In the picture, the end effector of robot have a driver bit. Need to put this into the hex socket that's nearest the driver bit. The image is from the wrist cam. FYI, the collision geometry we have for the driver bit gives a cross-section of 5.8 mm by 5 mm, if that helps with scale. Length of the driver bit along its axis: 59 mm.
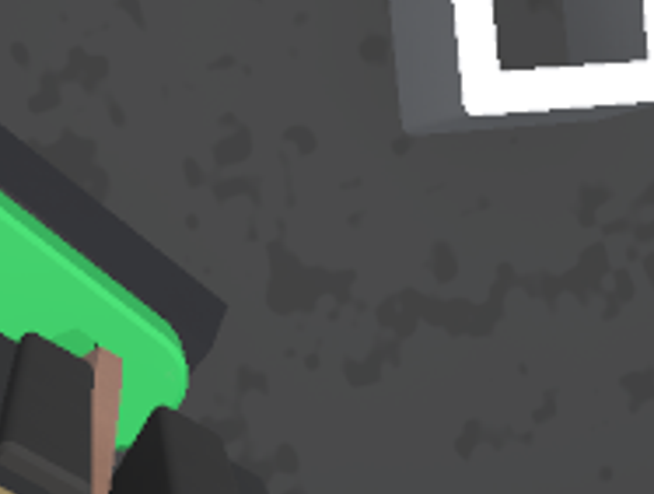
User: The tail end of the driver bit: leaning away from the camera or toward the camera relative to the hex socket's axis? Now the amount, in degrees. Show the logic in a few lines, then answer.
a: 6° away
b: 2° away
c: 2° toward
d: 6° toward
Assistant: If it were straight, the driver bit would be seen about 17° from end-on
It's seen about 11° from end-on
Its tail end leans 17 - 11 = 6° toward the camera, so its tip points away from the camera
Answer: d
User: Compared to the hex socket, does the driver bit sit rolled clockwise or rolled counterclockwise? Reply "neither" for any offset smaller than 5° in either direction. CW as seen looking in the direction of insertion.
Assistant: counterclockwise
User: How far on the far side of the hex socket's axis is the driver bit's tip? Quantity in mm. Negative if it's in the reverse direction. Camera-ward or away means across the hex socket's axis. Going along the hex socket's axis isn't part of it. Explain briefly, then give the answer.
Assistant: Tip at (100, 370), hex socket at (72, 353)
Gap along the axis ≈ 6.4 mm
Pushed straight in, it lands at (99, 354)
Its miss has a component of 1.5 px away from the camera
Scale that way ≈ 7.96 px/mm
Offset = 1.5 / 7.96 = 0.2 mm
Answer: +0.2
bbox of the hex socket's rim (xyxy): [48, 328, 97, 377]
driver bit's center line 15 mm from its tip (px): (95, 397)
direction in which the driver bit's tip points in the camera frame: [0.06, -0.16, 0.99]
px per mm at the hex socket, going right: 8.3
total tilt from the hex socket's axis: 7°
